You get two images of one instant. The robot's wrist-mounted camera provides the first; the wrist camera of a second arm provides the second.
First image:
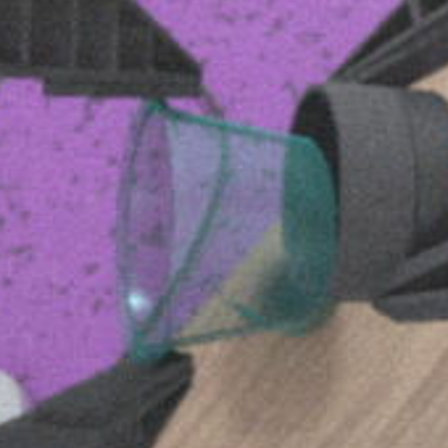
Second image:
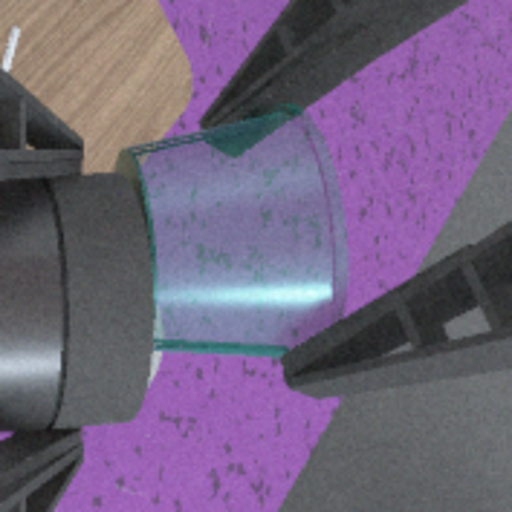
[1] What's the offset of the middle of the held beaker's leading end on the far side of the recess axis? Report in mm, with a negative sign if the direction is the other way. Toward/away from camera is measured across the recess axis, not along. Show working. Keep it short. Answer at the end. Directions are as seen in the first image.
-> The first image: leading end at (298, 230), recess at (308, 191)
The second image: leading end at (130, 248), recess at (118, 296)
Let g be the gap along the axis, d the offset away from the first image's camera, and s the offset downward in the first image
s ≈ 7.3 mm
In the first image it looks 1.6 mm out along the axis: 0.96 g + 0.28 d - 0.01 s = 1.6
In the second image it looks 2.4 mm out along the axis: 0.97 g - 0.23 d - 0.11 s = 2.4
Solving: g = 2.6 mm, d = -2.9 mm
=> -2.9

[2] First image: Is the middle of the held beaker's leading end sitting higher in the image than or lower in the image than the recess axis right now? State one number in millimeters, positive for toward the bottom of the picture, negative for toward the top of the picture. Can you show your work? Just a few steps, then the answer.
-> Leading end at (298, 230), recess at (308, 191)
Gap along the axis ≈ 2.6 mm
Pushed straight in, it lands at (312, 231)
Its miss has a component of 39.7 px toward the bottom of the picture
Scale that way ≈ 5.43 px/mm
Offset = 39.7 / 5.43 = 7.3 mm
=> 7.3

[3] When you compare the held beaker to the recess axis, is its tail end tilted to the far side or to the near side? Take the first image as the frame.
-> near side
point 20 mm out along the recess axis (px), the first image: (203, 187)
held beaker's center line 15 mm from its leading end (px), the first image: (220, 229)
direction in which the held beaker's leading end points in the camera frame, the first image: [0.94, 0.06, 0.33]
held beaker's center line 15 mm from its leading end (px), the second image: (216, 240)
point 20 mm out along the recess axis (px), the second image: (231, 291)
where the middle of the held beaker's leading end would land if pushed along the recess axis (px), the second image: (115, 248)

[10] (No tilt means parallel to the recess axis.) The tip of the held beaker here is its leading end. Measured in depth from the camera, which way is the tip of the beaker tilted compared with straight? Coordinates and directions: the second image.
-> Away from the camera

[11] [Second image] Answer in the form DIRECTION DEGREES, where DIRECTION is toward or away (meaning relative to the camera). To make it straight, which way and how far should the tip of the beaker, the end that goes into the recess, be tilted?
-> toward 5

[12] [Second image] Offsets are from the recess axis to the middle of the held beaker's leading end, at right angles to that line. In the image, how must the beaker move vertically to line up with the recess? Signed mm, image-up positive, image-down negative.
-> -7.9 mm
